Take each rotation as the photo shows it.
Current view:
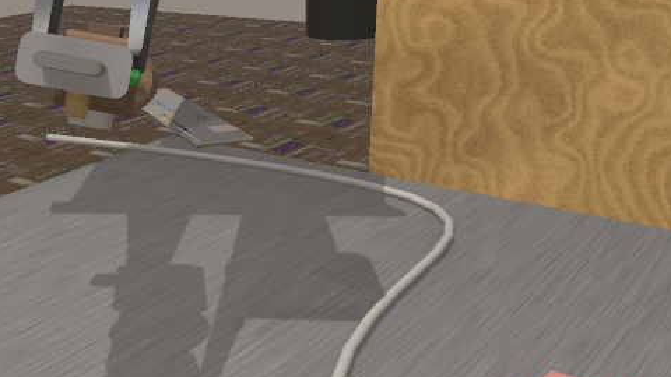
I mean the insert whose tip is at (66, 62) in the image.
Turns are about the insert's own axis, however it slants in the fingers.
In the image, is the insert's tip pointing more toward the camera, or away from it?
toward
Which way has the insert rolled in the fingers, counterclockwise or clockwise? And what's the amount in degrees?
clockwise, 11.1°
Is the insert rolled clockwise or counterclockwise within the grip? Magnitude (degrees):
clockwise, 11.1°
